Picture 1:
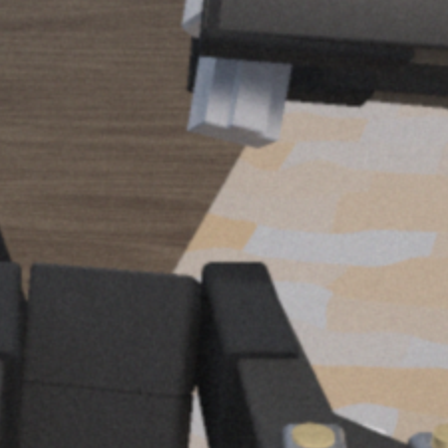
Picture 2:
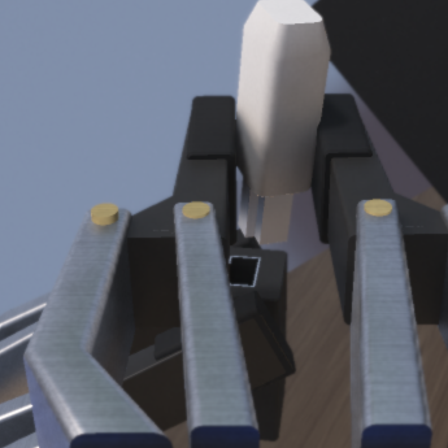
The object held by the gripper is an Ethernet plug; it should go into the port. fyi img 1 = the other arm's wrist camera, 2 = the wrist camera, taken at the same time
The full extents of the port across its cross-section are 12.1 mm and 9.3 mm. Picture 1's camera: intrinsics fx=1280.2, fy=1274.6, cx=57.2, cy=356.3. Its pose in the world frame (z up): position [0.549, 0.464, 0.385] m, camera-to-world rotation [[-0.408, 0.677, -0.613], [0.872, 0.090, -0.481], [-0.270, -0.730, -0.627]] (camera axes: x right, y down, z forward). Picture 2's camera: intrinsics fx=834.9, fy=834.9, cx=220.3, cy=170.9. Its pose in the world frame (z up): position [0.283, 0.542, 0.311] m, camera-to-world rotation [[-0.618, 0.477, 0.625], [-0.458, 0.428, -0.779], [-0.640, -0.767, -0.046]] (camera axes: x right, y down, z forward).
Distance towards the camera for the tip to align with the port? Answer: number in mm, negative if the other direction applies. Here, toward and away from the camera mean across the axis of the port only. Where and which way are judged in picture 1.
5.8
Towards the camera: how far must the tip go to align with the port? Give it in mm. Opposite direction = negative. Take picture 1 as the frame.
5.8
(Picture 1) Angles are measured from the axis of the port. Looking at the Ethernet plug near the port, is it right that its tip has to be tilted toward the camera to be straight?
No
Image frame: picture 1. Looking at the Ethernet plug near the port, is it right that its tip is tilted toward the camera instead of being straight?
Yes
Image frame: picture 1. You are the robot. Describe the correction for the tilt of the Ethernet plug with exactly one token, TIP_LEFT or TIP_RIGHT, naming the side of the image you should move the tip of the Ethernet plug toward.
TIP_RIGHT
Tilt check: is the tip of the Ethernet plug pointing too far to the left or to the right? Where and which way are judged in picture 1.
left
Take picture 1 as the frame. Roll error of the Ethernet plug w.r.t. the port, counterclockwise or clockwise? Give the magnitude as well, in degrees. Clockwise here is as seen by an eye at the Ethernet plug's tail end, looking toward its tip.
Counterclockwise, 27 deg
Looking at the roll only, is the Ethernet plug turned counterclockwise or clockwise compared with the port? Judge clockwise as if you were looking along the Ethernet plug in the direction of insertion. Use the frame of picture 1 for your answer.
Counterclockwise
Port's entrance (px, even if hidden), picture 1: (121, 273)
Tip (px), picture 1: (232, 136)
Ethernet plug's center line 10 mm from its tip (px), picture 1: (243, 69)
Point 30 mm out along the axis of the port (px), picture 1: (141, 62)
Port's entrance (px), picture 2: (242, 270)
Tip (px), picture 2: (264, 228)
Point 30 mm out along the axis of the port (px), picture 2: (240, 167)
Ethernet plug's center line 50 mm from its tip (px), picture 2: (287, 25)
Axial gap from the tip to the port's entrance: 21.5 mm
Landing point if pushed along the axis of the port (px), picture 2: (264, 304)
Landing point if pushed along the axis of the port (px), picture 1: (218, 284)
